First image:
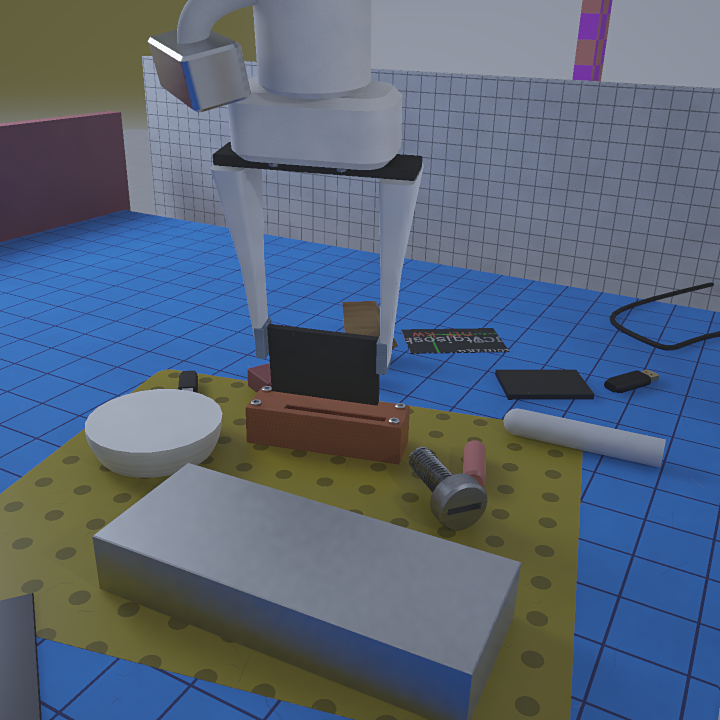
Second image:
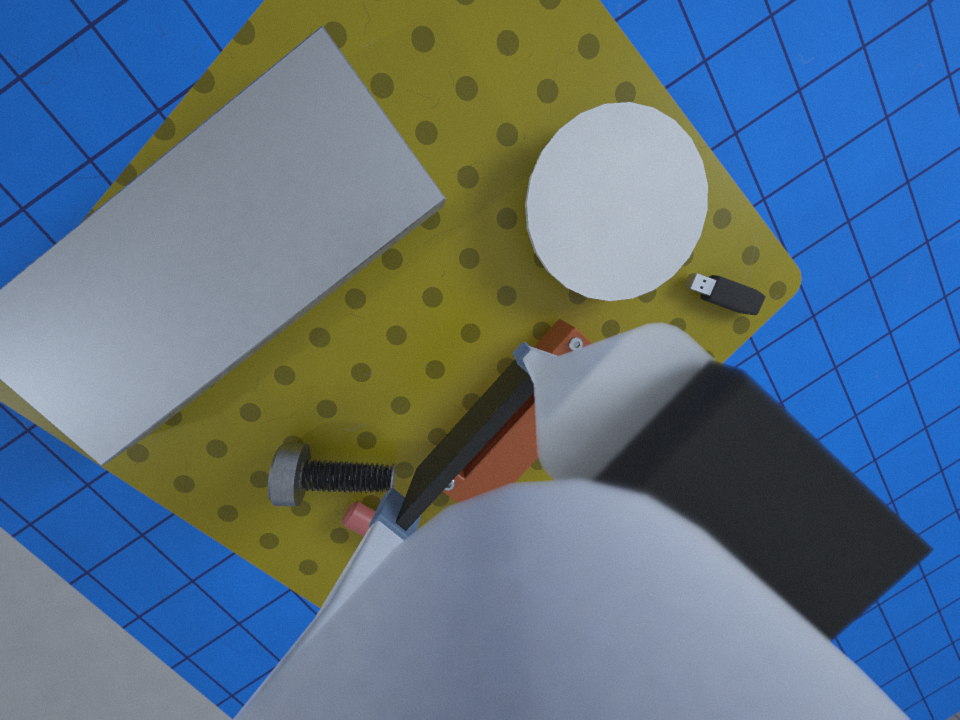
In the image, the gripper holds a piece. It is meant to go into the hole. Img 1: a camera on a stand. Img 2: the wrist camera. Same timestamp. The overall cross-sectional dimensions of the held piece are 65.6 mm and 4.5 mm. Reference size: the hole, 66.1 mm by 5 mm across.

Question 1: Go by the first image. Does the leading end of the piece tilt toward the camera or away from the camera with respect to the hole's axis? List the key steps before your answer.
If it were straight, the piece would be seen about 63° from end-on
It's seen about 55° from end-on
Its back end leans 63 - 55 = 8° toward the camera, so its leading end points away from the camera
So: away
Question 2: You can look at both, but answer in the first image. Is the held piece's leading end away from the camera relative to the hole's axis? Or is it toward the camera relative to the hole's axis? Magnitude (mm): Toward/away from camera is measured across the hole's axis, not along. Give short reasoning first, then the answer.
The first image: leading end at (324, 396), hole at (334, 412)
The second image: leading end at (470, 415), hole at (505, 427)
Let g be the gap along the axis, d the offset away from the first image's camera, and s the offset to the right in the first image
s ≈ -6.2 mm
In the first image it looks 9.7 mm out along the axis: 0.88 g + 0.47 d = 9.7
In the second image it looks -11.5 mm across the axis (right is positive): 0.67 d - 0.74 s = -11.5
Solving: g = 23.8 mm, d = -24.0 mm
So: toward, 24.0 mm
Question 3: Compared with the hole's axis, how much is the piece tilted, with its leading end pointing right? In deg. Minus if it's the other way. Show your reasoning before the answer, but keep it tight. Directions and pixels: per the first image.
Leading end at (324, 396)
30 mm back along its center line: (323, 354)
If it were straight, that would be at (325, 350)
The difference has a component of 1.5 px left
At about 1.72 px/mm, that's 1.5 / 1.72 = 0.9 mm
Its back end leans asin(0.9 / 30) = 2° that way, so its leading end points right
So: 2
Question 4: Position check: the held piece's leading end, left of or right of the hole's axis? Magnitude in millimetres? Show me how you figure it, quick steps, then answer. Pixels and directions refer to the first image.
Leading end at (324, 396), hole at (334, 412)
Gap along the axis ≈ 23.7 mm
Pushed straight in, it lands at (324, 430)
Its miss has a component of 9.9 px left
Scale that way ≈ 1.59 px/mm
Offset = 9.9 / 1.59 = 6.2 mm
So: left, 6.2 mm
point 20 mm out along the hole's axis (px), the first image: (335, 384)
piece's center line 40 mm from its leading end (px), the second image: (466, 450)
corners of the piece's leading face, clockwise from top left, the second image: (519, 354), (527, 361), (424, 474), (416, 468)
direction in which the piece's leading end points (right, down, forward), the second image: [0.00, -0.15, 0.99]
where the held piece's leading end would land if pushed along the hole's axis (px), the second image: (466, 397)
